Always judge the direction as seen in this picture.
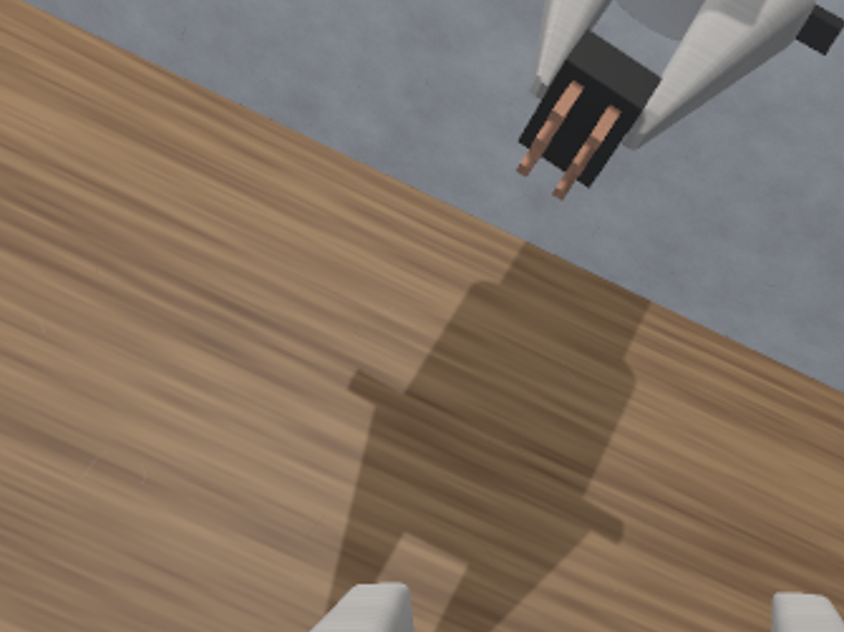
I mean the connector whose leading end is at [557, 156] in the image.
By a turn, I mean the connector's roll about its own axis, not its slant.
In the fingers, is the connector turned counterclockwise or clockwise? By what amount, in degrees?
clockwise, 5 deg

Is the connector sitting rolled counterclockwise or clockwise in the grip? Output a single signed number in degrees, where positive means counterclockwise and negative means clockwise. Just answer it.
-5
